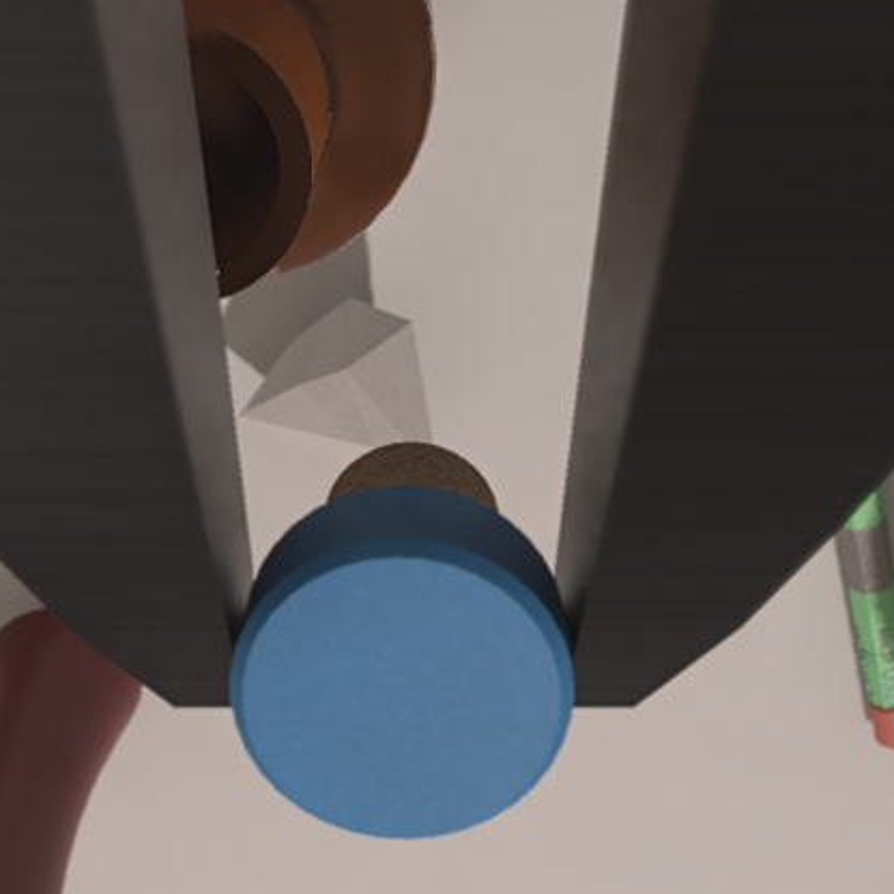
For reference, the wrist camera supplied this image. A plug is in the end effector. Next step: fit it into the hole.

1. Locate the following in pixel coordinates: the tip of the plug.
(411, 525)
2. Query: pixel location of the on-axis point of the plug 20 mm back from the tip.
(405, 625)
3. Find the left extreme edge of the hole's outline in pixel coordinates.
(58, 144)
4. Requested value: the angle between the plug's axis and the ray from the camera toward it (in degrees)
23 degrees
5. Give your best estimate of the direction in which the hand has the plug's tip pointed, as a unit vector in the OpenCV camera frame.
[0.03, -0.45, 0.89]
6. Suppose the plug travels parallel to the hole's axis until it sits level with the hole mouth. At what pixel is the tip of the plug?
(411, 500)
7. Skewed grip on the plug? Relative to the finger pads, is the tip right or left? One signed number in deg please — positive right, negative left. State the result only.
2
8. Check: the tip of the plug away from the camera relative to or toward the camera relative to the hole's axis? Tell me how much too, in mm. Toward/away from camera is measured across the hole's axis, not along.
away, 25.6 mm
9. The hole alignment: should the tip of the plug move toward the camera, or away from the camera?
toward
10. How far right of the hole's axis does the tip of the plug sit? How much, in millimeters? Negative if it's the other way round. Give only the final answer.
26.1
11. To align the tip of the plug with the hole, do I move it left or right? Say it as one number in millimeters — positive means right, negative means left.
-26.1
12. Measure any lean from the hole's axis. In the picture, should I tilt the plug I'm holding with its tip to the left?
Yes
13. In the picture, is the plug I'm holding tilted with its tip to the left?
No
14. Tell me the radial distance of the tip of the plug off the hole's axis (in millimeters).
36.6 mm
